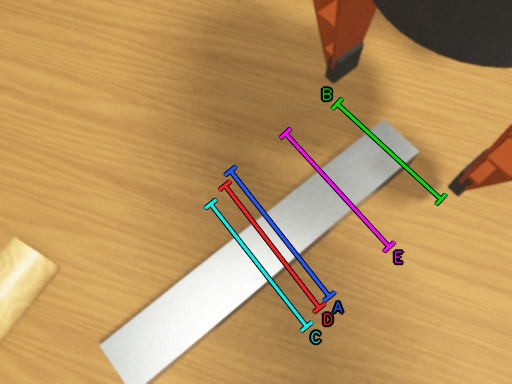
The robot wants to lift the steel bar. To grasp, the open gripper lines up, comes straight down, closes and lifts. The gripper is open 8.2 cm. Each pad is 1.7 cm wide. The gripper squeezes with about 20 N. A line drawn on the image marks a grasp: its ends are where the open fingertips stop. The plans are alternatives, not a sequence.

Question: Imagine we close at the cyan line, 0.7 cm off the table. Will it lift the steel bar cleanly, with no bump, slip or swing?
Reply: Yes

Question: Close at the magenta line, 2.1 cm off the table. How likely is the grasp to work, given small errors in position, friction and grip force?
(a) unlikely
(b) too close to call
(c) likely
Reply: a

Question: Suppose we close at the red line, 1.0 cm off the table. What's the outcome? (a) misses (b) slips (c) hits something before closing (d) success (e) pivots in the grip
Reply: d
